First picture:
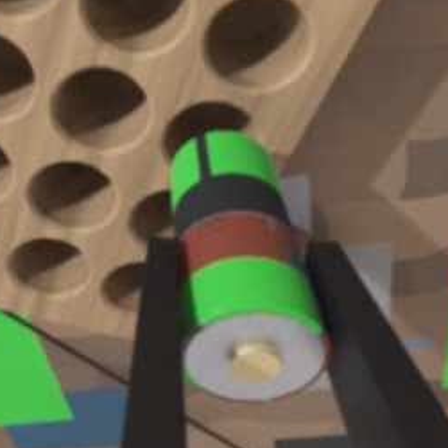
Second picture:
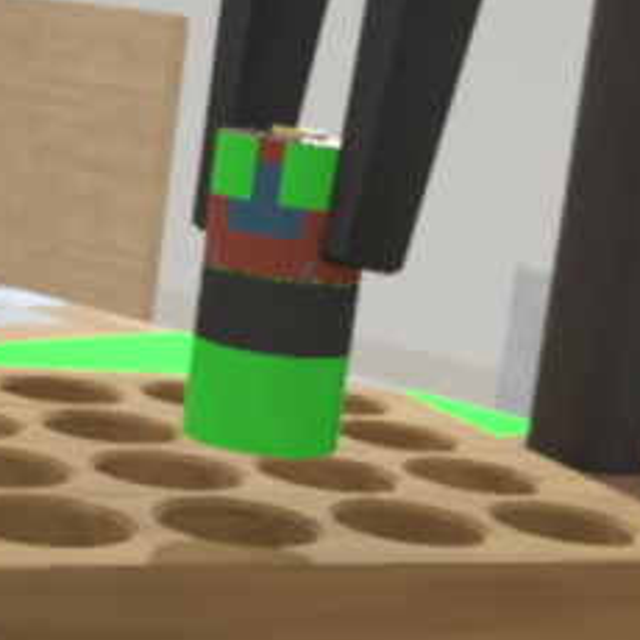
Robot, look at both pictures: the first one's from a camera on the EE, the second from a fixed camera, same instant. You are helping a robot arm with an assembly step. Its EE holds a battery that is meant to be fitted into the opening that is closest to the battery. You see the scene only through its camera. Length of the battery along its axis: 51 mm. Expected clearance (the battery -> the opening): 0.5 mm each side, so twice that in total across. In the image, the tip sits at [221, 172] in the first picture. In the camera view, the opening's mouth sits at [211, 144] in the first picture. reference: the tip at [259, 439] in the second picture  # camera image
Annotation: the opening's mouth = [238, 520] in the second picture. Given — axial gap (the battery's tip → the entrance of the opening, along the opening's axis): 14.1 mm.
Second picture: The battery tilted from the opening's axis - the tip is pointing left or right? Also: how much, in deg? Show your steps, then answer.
Tip at [259, 439]
50 mm back along its center line: [299, 137]
If it were straight, that would be at [299, 137]
The difference has a component of 0.0 px left
At about 6.24 px/mm, that's 0.0 / 6.24 = 0.0 mm
Its back end leans asin(0.0 / 50) = 0° that way
=> 0 deg
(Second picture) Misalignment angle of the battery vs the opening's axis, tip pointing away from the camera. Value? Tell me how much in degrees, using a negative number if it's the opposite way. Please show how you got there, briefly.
If it were straight, the battery would be seen about 78° from end-on
It's seen about 78° from end-on
Its back end leans 78 - 78 = 0°
=> 0
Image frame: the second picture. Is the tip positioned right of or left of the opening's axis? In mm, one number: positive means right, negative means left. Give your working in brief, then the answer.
Tip at [259, 439], opening at [238, 520]
Gap along the axis ≈ 14.1 mm
Pushed straight in, it lands at [248, 522]
Its miss has a component of 9.8 px right
Scale that way ≈ 6.01 px/mm
Offset = 9.8 / 6.01 = 1.6 mm
=> 1.6
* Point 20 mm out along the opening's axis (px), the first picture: [219, 190]
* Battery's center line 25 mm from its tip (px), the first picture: [234, 245]
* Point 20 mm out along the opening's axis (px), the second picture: [253, 404]
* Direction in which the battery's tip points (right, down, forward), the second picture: [-0.14, 0.98, 0.16]
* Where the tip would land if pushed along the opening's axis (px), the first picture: [215, 140]
